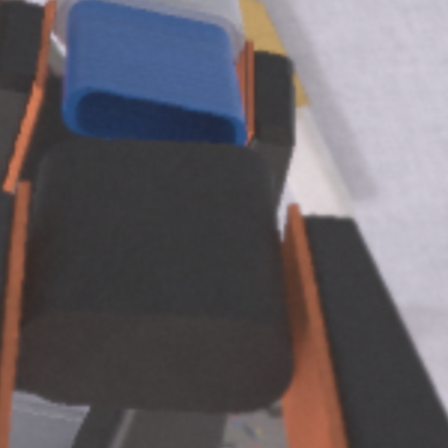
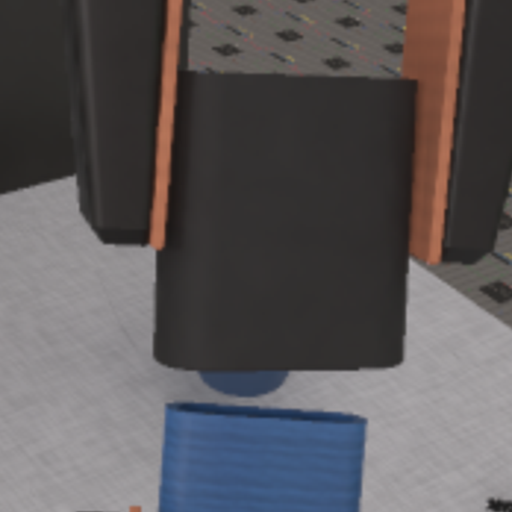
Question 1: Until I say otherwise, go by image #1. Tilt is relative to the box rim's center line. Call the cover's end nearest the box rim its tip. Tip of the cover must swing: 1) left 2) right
1
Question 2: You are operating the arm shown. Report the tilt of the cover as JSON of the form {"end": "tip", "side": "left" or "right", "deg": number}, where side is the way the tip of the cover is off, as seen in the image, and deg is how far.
{"end": "tip", "side": "right", "deg": 3}
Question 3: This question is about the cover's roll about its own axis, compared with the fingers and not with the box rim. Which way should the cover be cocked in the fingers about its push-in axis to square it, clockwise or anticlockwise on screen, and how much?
clockwise, 4°
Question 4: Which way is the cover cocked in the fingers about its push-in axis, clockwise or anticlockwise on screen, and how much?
anticlockwise, 4°
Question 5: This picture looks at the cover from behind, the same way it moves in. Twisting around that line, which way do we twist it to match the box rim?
Clockwise.
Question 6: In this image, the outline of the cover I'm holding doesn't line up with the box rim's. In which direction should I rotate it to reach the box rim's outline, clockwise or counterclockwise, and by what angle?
Clockwise, 12°.
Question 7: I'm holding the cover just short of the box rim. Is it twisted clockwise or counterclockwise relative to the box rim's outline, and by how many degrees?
Counterclockwise, 12 degrees.
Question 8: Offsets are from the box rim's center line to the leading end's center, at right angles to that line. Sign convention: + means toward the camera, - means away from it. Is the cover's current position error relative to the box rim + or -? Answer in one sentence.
The error is -.
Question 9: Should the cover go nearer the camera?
Yes
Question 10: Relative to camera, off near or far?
Far
